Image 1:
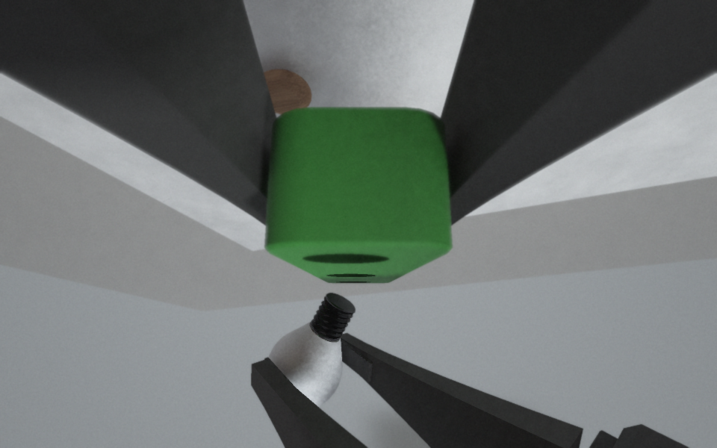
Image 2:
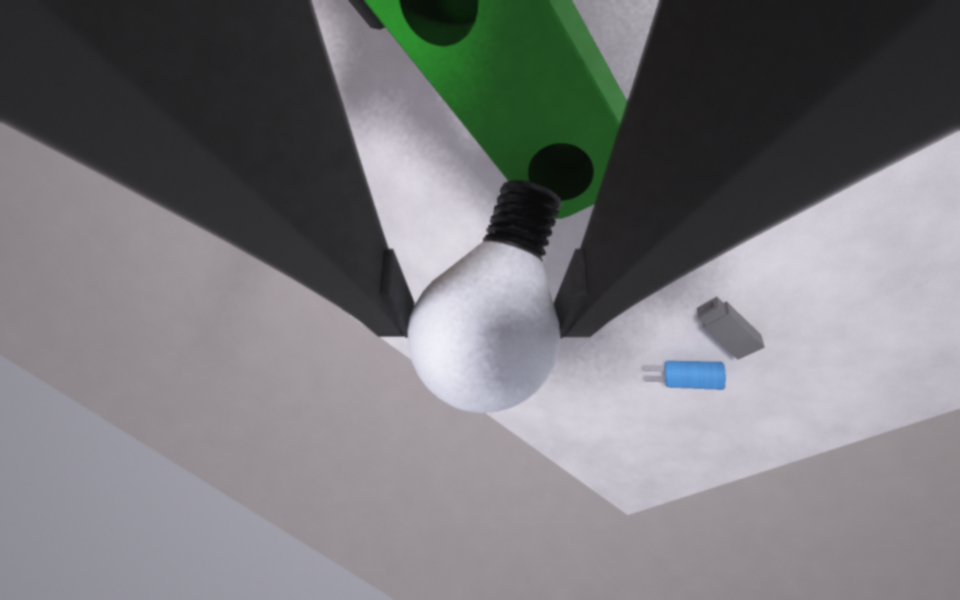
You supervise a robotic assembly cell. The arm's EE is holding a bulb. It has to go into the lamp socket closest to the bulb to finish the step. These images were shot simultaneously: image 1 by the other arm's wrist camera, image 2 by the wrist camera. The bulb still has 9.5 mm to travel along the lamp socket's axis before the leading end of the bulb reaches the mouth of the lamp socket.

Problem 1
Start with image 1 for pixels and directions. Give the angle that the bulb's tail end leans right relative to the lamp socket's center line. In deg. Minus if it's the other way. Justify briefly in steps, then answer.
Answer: Leading end at (341, 301)
30 mm back along its center line: (313, 352)
If it were straight, that would be at (340, 368)
The difference has a component of 28.9 px left
At about 2.09 px/mm, that's 28.9 / 2.09 = 13.8 mm
Its tail end leans asin(13.8 / 30) = 27° that way, so its leading end points right
Answer: -27
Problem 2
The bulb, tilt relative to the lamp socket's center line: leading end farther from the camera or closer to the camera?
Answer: closer
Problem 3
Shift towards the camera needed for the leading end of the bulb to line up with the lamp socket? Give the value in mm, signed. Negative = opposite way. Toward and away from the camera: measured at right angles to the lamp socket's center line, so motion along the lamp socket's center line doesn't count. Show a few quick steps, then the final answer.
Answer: Image 1: leading end at (341, 301), lamp socket at (353, 282)
Image 2: leading end at (531, 194), lamp socket at (560, 173)
Let g be the gap along the axis, d the offset away from image 1's camera, and s the offset to the right in image 1
s ≈ -5.9 mm
In image 1 it looks 9.3 mm out along the axis: 1.0 g + 0.05 d = 9.3
In image 2 it looks 5.9 mm out along the axis: 0.52 g + 0.69 d - 0.5 s = 5.9
Solving: g = 9.4 mm, d = -2.8 mm
Answer: -2.8
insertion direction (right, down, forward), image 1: [0.00, -0.98, 0.22]
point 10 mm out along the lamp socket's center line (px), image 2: (557, 194)
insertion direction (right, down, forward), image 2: [0.19, -0.73, 0.65]
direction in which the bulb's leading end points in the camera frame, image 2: [0.32, -0.94, 0.11]
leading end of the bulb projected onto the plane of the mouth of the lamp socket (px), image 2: (535, 174)
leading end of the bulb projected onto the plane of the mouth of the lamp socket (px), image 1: (341, 281)
